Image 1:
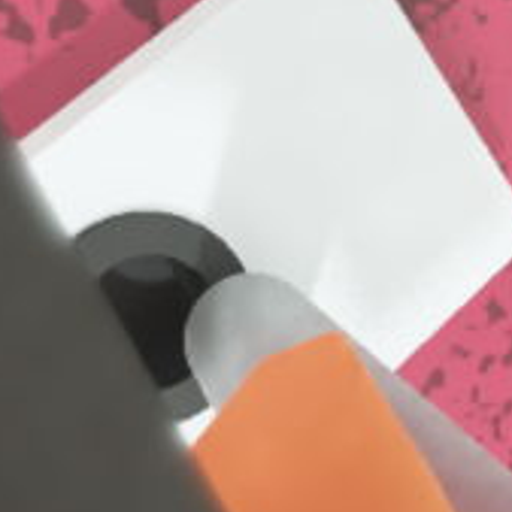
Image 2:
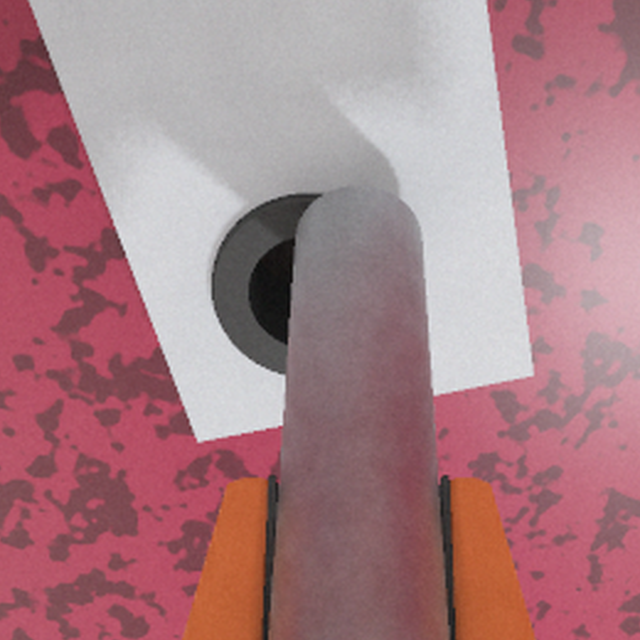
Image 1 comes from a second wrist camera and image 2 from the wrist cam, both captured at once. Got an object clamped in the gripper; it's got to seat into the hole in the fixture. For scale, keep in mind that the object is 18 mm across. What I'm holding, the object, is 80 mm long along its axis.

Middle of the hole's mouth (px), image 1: (150, 324)
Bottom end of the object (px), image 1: (252, 338)
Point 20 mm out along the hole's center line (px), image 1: (194, 358)
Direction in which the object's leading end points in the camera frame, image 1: [-0.35, -0.24, 0.91]
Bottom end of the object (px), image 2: (358, 243)
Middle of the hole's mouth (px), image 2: (310, 295)
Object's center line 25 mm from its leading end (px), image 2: (358, 355)
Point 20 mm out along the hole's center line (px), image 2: (309, 364)
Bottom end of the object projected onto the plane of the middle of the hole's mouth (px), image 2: (358, 229)
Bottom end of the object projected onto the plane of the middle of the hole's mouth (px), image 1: (240, 331)
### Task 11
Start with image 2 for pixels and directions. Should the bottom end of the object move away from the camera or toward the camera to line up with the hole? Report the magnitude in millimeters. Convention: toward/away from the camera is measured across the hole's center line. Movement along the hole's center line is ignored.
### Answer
10.2 mm away
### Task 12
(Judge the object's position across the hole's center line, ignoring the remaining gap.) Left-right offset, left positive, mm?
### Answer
-7.3 mm
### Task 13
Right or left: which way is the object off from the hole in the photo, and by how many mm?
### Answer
Right, 7.3 mm
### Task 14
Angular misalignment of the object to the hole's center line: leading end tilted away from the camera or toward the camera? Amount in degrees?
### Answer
8.2° toward
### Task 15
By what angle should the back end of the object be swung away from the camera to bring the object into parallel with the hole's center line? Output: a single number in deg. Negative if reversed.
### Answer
-8.2
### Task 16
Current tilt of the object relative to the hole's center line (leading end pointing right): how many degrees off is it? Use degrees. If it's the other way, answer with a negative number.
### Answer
1.7
